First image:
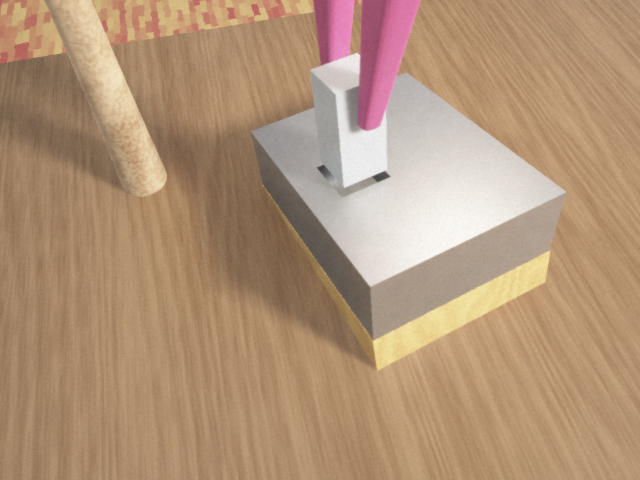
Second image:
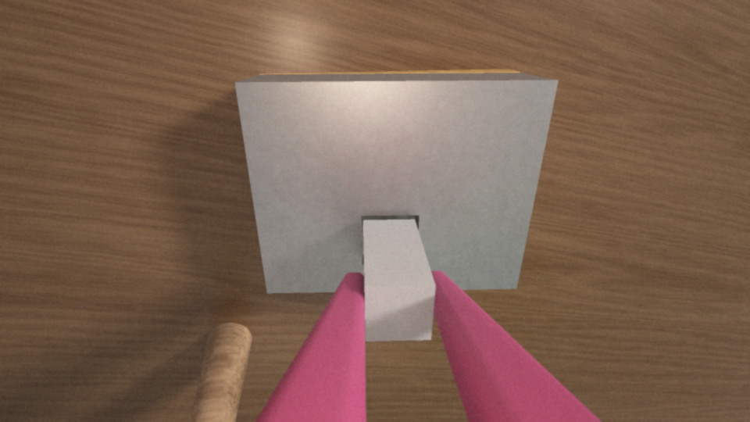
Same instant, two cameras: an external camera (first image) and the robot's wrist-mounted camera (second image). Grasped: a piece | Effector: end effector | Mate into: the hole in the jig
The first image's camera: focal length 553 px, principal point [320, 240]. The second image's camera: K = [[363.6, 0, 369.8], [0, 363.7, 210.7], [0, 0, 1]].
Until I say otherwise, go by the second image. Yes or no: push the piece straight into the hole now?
Yes. It's lined up and straight, so guide it straight in.
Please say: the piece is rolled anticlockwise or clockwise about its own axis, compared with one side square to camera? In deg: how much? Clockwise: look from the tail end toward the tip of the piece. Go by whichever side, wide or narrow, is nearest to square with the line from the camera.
8.2° clockwise
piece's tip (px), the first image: [353, 165]
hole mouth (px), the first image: [352, 172]
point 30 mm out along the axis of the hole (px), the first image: [348, 112]
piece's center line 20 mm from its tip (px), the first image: [350, 126]
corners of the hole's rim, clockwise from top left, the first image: [316, 167], [362, 148], [390, 176], [342, 197]
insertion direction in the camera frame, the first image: [0.10, 0.69, 0.72]
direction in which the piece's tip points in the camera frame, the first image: [0.10, 0.68, 0.72]
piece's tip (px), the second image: [388, 242]
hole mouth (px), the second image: [389, 240]
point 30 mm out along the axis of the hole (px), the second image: [396, 283]
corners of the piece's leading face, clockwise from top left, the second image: [363, 220], [414, 219], [412, 263], [363, 264]
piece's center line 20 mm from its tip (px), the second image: [392, 269]
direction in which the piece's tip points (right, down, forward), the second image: [-0.03, -0.42, 0.91]
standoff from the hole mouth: 2.7 mm
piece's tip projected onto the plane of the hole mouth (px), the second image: [388, 239]
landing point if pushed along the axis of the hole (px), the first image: [353, 170]
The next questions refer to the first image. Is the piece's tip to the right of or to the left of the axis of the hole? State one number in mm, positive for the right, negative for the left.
0.4
